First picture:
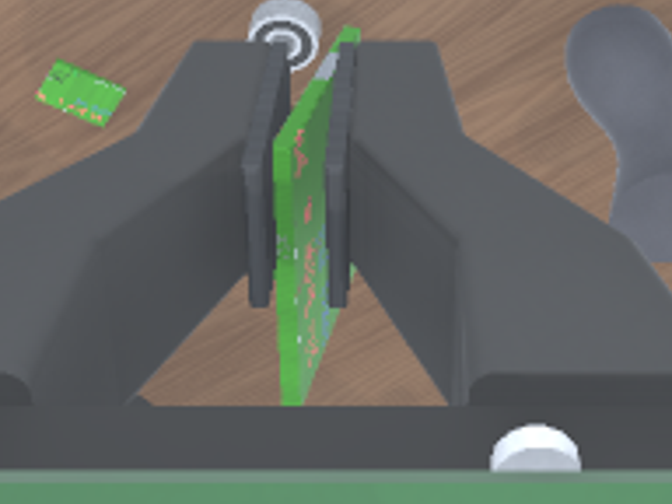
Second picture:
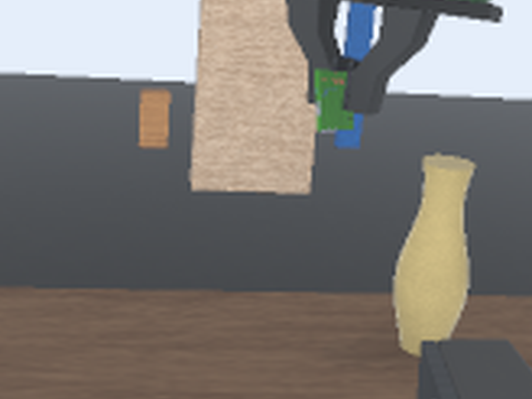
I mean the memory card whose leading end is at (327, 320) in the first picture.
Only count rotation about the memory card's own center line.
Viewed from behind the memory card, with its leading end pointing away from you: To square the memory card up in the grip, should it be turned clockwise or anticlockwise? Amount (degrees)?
Anticlockwise, 14 degrees
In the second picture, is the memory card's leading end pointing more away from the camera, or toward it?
Toward
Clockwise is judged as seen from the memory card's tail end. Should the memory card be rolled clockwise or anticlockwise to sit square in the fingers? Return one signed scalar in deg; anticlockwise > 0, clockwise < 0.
14
